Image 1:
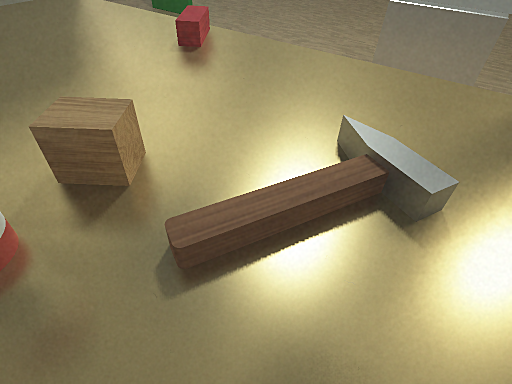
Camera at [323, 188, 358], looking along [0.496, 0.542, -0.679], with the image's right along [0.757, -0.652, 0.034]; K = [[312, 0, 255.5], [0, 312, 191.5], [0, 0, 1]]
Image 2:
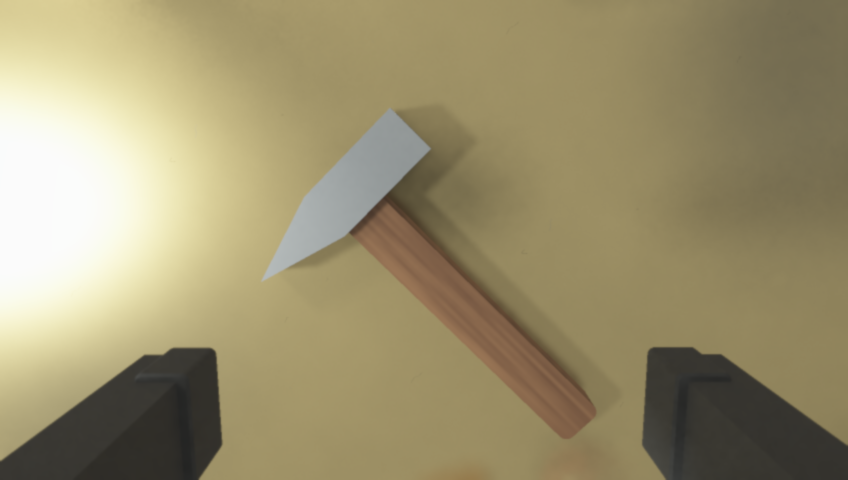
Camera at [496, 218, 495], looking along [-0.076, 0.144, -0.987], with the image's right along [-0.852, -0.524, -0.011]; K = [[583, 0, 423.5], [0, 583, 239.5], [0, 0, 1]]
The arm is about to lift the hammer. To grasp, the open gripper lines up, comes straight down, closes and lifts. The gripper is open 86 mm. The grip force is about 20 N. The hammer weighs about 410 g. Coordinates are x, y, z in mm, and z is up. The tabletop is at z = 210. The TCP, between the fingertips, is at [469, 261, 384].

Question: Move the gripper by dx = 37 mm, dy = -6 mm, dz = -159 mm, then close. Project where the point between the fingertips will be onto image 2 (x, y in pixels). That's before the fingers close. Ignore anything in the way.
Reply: [369, 201]

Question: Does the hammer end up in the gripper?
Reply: Yes.

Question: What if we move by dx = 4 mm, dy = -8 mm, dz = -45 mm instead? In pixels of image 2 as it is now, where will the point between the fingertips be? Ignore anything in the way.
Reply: [433, 297]

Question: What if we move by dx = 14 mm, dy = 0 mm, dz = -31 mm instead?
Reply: [385, 319]

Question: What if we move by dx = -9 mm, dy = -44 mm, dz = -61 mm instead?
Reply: [535, 206]

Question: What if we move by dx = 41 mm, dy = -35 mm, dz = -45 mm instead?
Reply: [368, 142]

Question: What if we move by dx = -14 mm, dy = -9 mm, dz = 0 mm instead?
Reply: [510, 396]

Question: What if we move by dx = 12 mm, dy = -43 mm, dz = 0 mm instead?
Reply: [493, 185]

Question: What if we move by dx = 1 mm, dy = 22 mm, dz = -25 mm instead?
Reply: [381, 425]
